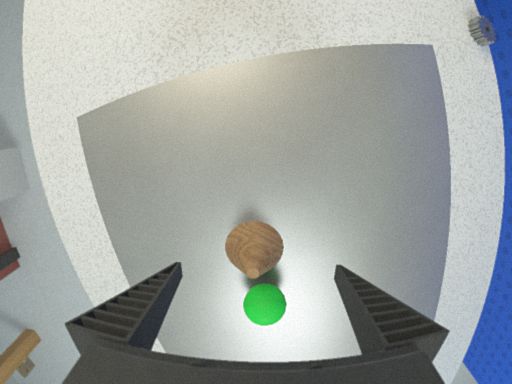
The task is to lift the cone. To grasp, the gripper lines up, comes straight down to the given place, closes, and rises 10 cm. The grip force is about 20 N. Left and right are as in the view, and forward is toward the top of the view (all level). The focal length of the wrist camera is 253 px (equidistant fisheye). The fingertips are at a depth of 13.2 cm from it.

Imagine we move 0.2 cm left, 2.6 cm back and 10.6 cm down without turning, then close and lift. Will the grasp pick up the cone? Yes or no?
No

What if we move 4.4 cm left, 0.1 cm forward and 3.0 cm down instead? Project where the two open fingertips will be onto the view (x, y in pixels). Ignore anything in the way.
[135, 240] and [256, 247]

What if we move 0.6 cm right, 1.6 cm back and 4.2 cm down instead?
[208, 259] and [325, 260]
